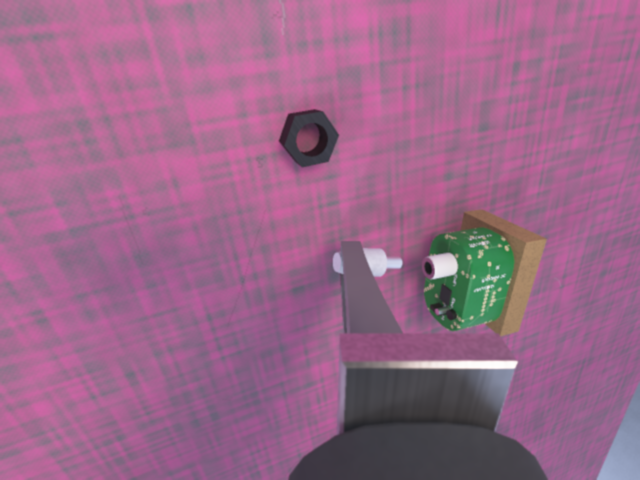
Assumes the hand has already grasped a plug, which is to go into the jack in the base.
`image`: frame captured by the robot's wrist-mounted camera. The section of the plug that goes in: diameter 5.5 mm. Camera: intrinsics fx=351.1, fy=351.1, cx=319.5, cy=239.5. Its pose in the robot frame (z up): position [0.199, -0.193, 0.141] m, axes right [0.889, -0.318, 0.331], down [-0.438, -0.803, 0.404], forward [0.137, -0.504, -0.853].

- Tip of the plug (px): (399, 262)
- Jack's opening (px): (428, 268)
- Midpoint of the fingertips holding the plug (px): (349, 259)
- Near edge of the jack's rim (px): (432, 267)
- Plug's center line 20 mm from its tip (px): (361, 262)
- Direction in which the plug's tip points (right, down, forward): [0.92, 0.03, 0.38]
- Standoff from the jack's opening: 13 mm
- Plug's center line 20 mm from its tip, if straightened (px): (360, 269)
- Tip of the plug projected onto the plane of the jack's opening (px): (424, 258)
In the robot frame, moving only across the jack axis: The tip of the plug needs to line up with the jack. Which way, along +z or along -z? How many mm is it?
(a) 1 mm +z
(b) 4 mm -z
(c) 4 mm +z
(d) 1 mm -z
c
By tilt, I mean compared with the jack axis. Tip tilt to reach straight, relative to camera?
6° toward the camera.
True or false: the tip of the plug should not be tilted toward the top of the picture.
False
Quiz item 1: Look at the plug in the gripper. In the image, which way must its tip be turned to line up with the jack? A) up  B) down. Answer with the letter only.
A
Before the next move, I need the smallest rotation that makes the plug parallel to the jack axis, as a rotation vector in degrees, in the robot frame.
[0, 0, 11]
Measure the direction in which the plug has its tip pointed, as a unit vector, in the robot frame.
[0.86, -0.51, 0.00]
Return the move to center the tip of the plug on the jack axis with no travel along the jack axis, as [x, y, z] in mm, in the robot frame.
[-1.2, -3.3, 3.6]
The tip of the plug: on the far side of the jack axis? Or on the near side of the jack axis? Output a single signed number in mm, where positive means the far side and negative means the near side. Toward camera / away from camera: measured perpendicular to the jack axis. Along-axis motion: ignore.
1
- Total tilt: 11 degrees
